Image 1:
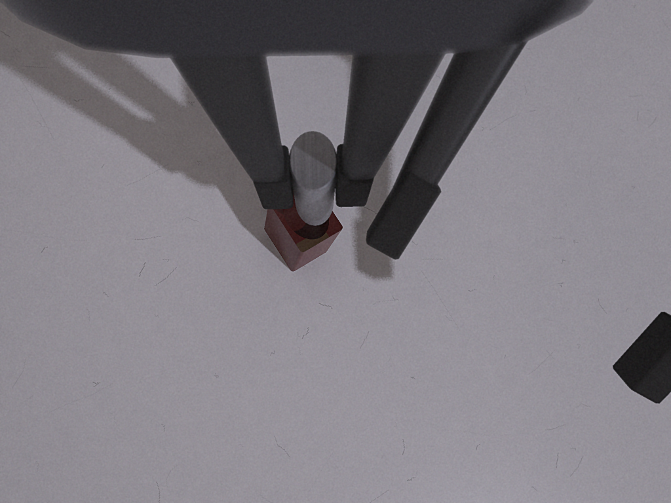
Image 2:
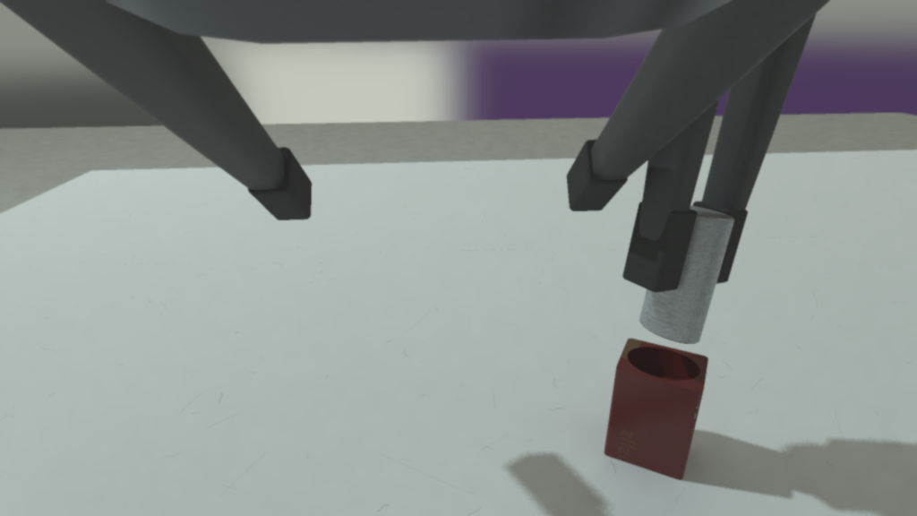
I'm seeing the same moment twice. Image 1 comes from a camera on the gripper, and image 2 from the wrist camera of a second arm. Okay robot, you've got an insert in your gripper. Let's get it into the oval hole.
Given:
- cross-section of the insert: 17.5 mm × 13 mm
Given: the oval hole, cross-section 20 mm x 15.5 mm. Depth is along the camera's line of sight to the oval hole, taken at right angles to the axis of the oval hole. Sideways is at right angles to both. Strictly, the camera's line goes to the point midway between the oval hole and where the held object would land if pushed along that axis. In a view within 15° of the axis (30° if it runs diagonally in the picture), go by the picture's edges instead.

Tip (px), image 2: (668, 330)
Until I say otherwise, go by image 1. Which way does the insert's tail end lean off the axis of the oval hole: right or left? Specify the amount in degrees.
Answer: 8 deg left
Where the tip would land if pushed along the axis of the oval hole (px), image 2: (661, 365)
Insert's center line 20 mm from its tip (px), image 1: (313, 179)
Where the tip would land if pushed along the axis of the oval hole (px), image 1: (309, 212)
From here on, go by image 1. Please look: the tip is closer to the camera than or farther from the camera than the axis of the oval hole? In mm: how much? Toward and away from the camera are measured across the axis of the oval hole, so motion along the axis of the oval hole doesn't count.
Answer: 1.2 mm farther
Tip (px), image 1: (314, 201)
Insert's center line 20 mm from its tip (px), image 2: (686, 261)
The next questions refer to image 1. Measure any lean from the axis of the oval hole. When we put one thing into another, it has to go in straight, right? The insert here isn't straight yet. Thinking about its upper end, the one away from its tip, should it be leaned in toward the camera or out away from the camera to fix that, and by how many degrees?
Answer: Out away from the camera, 6 degrees.
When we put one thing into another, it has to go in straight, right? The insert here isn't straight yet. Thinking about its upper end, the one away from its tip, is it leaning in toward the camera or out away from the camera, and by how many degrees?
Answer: In toward the camera, 6 degrees.
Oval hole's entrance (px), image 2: (662, 362)
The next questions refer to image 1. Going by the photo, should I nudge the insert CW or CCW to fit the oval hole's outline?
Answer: Nudge it 31° CCW.
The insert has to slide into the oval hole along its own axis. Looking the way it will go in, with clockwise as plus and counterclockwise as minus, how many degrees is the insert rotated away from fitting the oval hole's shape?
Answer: +31°
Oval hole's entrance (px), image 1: (306, 214)
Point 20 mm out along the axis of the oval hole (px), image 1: (314, 193)
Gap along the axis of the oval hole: 11.6 mm
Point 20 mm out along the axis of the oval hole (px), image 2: (674, 301)
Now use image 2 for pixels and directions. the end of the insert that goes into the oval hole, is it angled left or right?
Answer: left
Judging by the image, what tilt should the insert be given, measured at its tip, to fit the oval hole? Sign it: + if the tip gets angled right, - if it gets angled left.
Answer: 4°
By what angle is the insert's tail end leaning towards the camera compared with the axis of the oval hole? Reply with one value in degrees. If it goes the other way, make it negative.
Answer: -9
